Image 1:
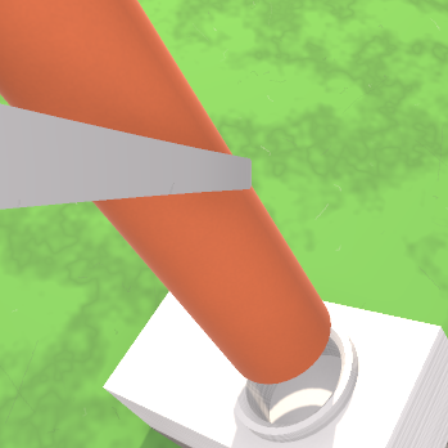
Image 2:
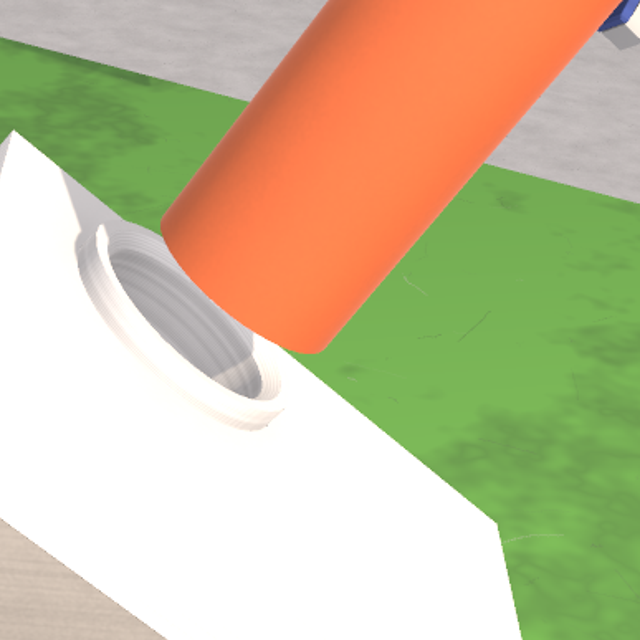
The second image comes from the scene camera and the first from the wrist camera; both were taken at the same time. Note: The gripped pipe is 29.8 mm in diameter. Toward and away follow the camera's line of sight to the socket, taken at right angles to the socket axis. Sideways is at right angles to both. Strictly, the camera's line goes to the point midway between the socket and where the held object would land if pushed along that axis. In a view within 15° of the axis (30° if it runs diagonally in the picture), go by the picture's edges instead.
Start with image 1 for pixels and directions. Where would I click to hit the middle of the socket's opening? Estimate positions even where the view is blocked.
[289, 370]
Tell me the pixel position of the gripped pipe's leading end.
[279, 334]
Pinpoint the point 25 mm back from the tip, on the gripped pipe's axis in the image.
[240, 280]
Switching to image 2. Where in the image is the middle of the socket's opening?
[195, 314]
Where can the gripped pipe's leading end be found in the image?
[245, 281]
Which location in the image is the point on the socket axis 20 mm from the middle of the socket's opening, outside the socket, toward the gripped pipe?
[288, 217]
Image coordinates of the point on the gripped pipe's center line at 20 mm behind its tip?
[332, 173]
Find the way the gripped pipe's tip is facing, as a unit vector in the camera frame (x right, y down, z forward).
[-0.58, 0.67, 0.47]
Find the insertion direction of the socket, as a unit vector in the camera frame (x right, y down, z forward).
[-0.65, 0.62, 0.44]
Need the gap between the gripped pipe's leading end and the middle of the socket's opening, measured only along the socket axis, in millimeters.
10
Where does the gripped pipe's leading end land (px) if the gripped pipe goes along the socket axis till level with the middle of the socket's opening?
[197, 330]
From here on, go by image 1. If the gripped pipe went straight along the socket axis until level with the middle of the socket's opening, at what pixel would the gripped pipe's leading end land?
[296, 354]
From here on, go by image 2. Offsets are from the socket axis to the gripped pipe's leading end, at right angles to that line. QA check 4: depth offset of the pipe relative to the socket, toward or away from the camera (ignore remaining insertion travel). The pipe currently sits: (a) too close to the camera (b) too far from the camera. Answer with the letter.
a
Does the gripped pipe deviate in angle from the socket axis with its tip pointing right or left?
right
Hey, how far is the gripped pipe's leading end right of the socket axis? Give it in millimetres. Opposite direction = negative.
2
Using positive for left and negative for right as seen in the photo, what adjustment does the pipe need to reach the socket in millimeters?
+2 mm
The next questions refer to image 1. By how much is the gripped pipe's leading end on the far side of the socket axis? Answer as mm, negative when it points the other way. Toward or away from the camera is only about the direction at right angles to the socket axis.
2
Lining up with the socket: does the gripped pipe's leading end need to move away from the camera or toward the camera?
toward
